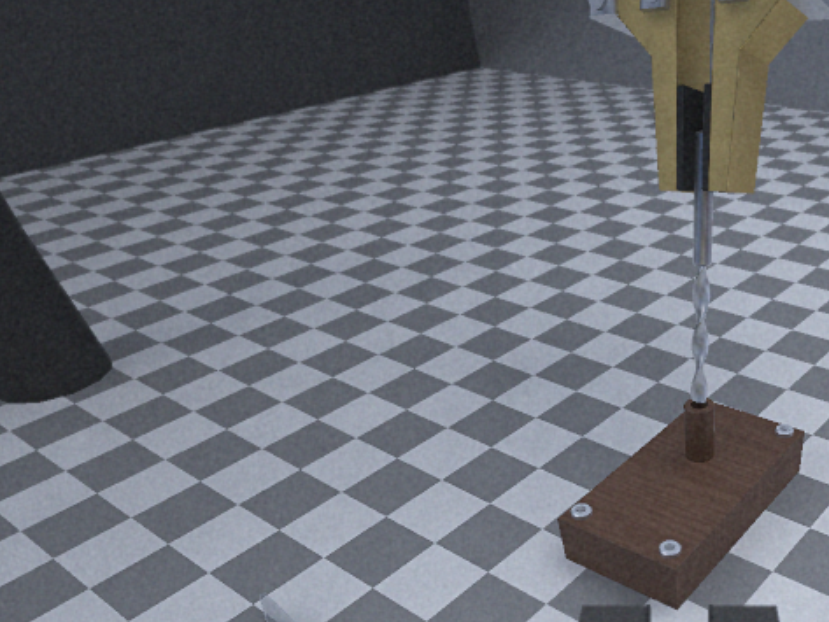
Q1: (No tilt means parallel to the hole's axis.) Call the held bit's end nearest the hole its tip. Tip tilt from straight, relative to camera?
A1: 17° toward the camera.
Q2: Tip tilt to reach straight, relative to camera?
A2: 17° away from the camera.
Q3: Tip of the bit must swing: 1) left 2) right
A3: 2
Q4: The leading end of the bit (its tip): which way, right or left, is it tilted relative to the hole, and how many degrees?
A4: Left, 2°
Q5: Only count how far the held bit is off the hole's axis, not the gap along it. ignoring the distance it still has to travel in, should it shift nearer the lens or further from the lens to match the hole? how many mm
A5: further from the lens, 6 mm
